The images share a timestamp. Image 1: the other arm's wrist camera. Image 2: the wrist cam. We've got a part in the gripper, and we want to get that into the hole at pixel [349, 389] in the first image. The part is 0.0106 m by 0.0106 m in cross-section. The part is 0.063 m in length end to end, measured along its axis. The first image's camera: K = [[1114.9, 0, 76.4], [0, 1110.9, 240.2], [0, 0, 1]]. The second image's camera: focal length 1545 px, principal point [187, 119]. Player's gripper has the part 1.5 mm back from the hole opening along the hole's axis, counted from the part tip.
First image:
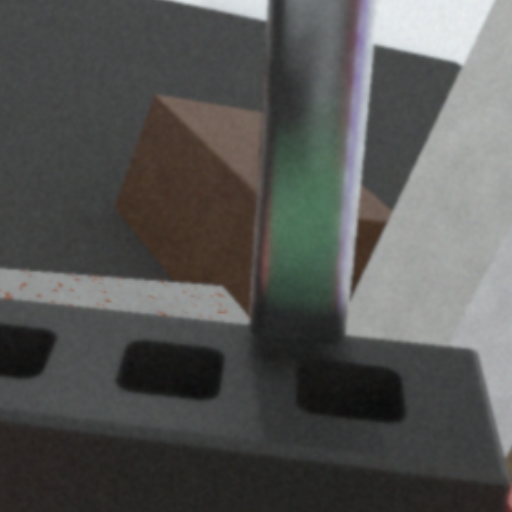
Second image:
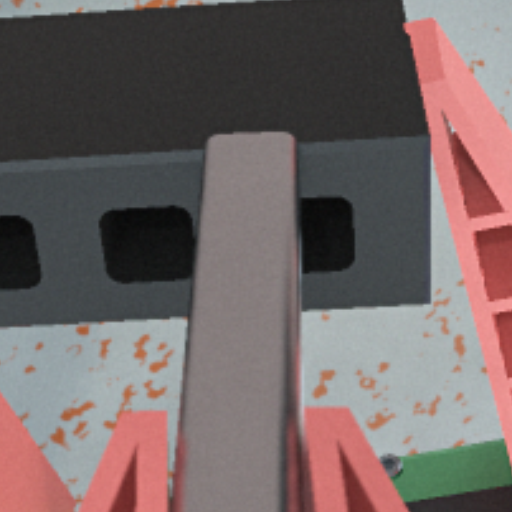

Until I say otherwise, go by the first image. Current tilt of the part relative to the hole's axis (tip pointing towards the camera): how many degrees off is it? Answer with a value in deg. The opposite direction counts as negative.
+2.6
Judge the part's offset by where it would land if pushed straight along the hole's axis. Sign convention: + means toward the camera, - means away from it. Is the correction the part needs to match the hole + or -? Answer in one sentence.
The correction is +.
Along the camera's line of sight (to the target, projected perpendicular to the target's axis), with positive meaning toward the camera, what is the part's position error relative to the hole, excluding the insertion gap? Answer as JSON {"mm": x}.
{"mm": -10.3}
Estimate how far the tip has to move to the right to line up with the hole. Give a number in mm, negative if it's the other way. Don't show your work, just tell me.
+6.5
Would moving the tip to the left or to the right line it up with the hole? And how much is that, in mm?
Right, 6.5 mm
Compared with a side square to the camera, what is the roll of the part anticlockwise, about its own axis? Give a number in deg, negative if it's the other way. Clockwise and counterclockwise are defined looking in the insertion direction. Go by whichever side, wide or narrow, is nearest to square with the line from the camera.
+1.2
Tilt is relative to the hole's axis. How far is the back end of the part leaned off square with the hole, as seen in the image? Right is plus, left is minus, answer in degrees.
-2.1°
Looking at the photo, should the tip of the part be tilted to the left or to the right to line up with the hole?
To the left.
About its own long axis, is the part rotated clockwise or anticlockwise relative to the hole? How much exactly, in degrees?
0.0°
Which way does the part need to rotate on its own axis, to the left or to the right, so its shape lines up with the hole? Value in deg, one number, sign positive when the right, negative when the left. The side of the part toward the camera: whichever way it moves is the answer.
0.0
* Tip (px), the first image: [297, 322]
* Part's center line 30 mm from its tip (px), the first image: [316, 64]
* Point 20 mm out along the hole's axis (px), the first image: [374, 216]
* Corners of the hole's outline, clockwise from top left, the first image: [297, 356], [400, 368], [408, 426], [295, 412]
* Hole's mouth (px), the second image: [307, 236]
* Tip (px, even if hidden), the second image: [252, 170]
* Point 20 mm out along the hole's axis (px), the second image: [315, 347]
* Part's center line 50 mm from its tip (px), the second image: [240, 476]
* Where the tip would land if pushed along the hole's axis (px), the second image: [252, 163]
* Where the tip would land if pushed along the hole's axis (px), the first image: [295, 333]
